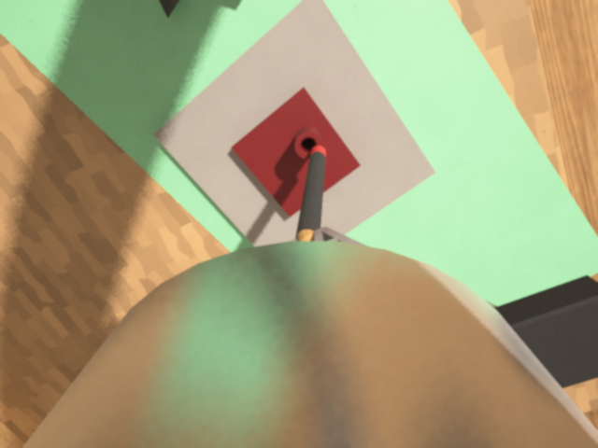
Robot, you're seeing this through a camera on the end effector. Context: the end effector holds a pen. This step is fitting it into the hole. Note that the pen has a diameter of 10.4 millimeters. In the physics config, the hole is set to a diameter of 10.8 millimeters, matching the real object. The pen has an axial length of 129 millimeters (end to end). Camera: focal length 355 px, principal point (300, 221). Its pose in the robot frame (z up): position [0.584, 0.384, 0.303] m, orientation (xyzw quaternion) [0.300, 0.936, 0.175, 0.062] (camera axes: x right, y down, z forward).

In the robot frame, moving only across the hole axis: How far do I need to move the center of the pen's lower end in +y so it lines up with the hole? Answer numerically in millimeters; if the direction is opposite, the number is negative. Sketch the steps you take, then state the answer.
Move right ≈ -7.0 mm, along [-0.81, 0.58, 0.00]
Move down in the image ≈ -4.0 mm, along [0.58, 0.81, 0.00]
y: -7.0 × 0.58 + -4.0 × 0.81 = -7.3 mm
Final answer: -7.3
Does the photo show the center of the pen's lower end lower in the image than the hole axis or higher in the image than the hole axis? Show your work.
Leading end at (318, 152), hole at (308, 145)
Gap along the axis ≈ 3.5 mm
Pushed straight in, it lands at (318, 151)
Its miss has a component of 5.8 px down in the image
Scale that way ≈ 1.44 px/mm
Offset = 5.8 / 1.44 = 4.0 mm
Final answer: Lower
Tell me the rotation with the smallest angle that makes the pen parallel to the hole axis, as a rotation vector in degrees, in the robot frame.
[4, -8, 0]
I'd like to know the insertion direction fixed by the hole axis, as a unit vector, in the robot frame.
[0.00, 0.00, -1.00]
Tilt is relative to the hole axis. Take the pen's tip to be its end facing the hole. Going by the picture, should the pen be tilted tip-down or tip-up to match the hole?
tip-down
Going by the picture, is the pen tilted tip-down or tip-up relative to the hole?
tip-up
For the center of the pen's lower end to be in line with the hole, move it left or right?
Left
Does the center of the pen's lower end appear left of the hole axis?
No
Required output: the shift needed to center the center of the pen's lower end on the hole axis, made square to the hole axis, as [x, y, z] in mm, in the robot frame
[3.3, -7.3, 0.0]
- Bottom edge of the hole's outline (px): (308, 153)
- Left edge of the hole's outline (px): (300, 145)
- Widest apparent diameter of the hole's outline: 16 px
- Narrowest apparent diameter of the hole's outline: 15 px
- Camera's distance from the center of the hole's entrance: 25.2 cm
